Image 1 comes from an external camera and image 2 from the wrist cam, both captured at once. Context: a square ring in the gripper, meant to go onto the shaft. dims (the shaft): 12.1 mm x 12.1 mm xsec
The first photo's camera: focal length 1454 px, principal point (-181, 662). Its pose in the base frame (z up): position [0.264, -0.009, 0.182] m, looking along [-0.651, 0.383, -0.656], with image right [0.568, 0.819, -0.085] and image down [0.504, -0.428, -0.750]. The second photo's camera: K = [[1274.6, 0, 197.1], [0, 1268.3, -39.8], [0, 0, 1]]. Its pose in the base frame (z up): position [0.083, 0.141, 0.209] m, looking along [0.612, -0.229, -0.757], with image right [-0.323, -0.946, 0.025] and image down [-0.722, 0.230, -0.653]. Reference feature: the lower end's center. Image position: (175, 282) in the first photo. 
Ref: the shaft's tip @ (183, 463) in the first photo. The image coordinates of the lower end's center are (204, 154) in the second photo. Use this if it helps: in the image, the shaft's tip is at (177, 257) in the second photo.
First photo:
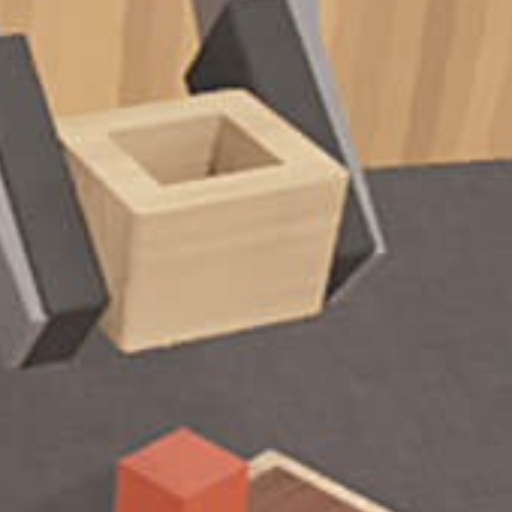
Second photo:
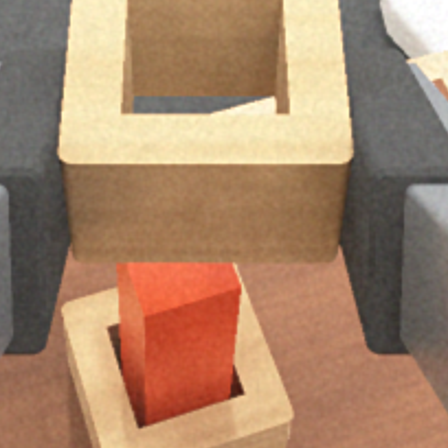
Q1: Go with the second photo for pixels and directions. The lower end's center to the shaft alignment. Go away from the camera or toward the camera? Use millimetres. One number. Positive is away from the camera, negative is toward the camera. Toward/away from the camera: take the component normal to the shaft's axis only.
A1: 1.8
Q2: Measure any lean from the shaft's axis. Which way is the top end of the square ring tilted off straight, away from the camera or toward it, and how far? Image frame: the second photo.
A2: Away from the camera, 3 degrees
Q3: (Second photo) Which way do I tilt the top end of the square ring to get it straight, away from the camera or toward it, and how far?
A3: Toward the camera, 3 degrees
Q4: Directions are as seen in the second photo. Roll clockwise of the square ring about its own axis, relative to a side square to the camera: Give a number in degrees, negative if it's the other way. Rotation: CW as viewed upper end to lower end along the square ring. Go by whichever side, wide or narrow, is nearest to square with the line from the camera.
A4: -1
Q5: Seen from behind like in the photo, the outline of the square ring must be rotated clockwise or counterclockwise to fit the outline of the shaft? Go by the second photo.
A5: counterclockwise
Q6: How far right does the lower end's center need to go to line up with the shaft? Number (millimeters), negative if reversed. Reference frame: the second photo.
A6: -2.6
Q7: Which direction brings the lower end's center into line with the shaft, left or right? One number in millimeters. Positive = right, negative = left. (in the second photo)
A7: -2.6
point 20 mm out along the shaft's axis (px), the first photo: (196, 328)
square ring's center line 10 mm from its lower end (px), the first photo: (185, 206)
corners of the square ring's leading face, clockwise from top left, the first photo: (37, 253), (221, 218), (323, 314), (122, 354)
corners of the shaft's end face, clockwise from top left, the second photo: (114, 228), (208, 201), (241, 286), (144, 316)
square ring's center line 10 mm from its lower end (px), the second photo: (204, 95)
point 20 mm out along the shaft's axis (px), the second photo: (179, 169)
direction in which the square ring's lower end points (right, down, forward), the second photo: [0.00, 0.69, 0.72]
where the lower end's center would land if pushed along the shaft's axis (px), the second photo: (198, 271)
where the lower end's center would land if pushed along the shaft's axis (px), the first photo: (160, 460)
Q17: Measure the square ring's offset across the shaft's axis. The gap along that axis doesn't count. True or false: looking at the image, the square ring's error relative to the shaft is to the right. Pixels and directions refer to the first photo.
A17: False
